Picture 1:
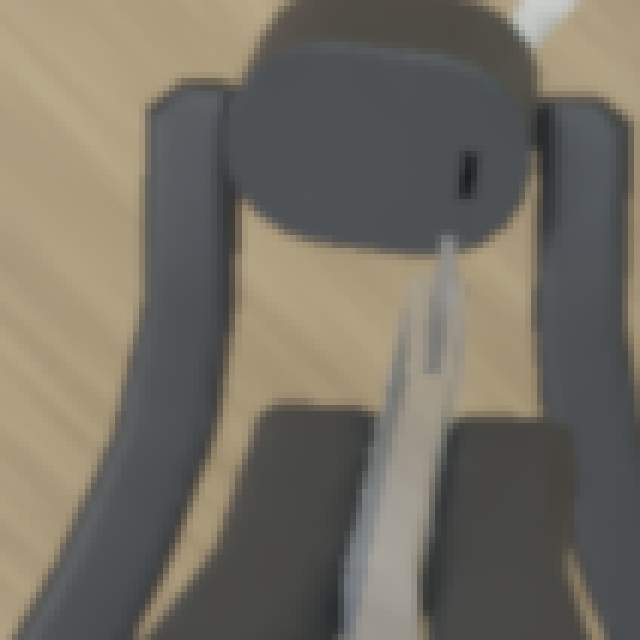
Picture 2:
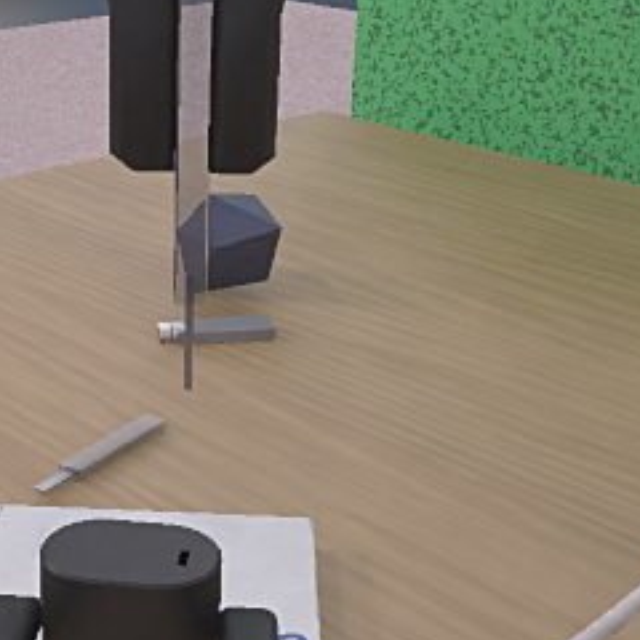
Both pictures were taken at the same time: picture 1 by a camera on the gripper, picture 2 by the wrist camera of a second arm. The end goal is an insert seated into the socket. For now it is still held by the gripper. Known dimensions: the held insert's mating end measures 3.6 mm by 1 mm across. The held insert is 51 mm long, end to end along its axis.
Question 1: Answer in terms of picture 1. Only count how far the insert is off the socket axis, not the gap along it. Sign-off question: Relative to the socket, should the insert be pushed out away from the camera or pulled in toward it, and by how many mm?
Out away from the camera, 2.4 mm
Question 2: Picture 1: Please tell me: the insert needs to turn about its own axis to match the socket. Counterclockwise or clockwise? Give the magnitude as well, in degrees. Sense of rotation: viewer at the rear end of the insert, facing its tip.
Hard to tell from this view: probably between 17.0 degrees clockwise and 16.0 degrees counterclockwise. A closer look or another angle would help.
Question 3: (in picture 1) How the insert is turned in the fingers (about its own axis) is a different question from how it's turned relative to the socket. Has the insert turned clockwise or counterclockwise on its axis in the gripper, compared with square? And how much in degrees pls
Unclear from this view: probably between 12.0 degrees clockwise and 21.0 degrees counterclockwise. I'd look again from closer, or from another side.
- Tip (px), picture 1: [448, 261]
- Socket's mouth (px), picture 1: [468, 175]
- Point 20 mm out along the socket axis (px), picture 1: [450, 274]
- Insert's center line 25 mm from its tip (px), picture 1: [420, 417]
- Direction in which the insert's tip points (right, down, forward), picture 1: [0.06, -0.22, 0.97]
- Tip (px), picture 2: [188, 384]
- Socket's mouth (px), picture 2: [183, 558]
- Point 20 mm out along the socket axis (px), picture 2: [186, 418]
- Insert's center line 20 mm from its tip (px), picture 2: [191, 230]
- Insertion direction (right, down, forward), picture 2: [-0.01, 0.93, 0.36]
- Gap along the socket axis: 23.5 mm
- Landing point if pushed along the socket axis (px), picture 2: [185, 548]
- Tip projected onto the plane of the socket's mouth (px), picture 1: [470, 146]
